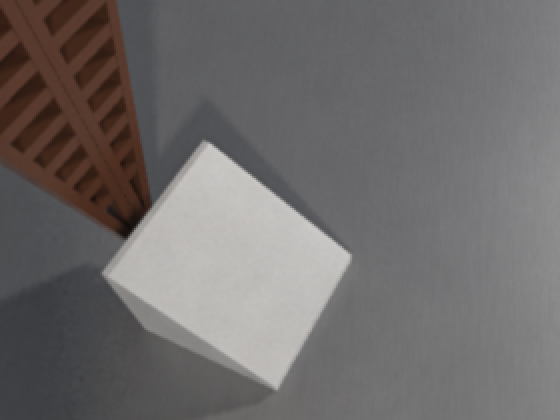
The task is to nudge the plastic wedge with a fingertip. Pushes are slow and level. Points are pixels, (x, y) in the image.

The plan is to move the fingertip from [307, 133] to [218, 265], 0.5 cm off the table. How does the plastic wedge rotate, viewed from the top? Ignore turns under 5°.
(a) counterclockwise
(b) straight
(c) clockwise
a
